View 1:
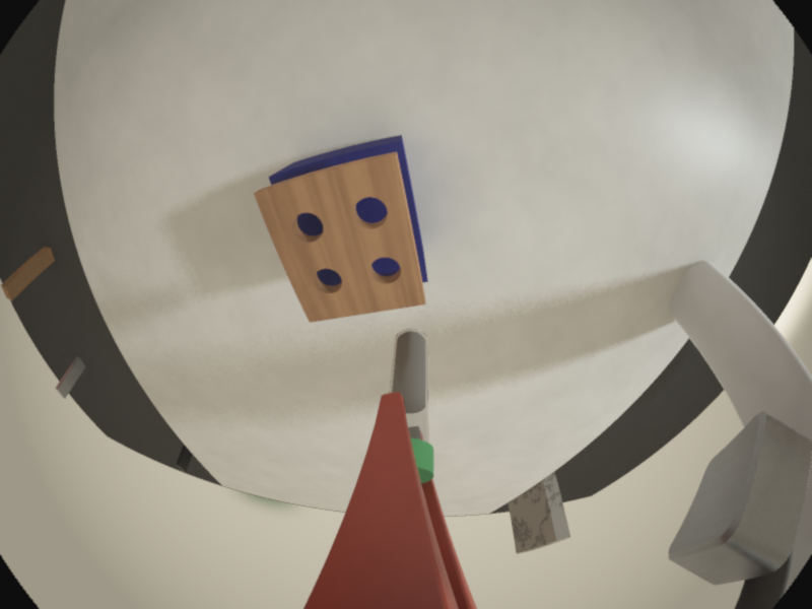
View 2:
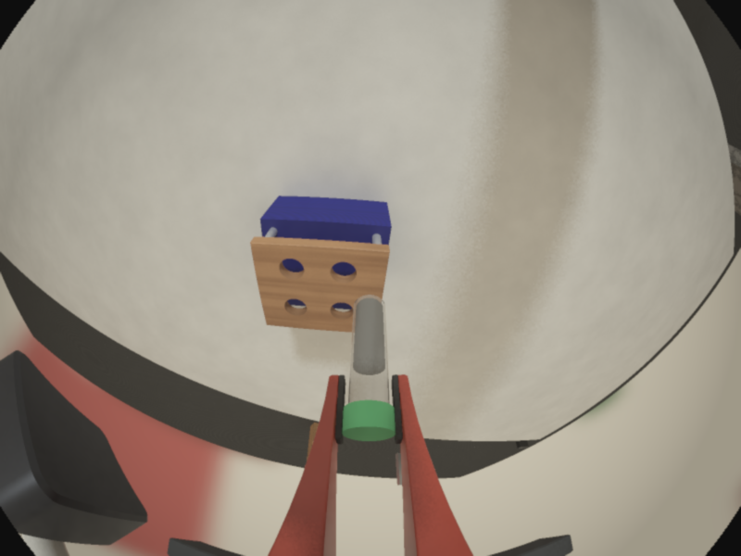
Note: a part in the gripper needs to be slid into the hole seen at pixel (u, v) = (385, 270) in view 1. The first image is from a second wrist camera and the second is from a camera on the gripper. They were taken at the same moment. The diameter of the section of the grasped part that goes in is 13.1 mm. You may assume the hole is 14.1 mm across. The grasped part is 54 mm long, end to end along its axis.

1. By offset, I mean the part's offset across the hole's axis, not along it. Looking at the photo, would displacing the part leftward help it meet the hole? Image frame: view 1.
Yes
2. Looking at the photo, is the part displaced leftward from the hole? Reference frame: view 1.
No
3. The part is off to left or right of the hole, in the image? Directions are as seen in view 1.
Right
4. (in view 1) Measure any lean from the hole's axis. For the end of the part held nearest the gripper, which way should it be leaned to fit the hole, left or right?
right
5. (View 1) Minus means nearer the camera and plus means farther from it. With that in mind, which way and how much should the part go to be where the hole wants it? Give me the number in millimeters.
-10.6 mm
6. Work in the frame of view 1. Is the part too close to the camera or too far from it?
Too far
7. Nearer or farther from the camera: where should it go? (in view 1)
nearer
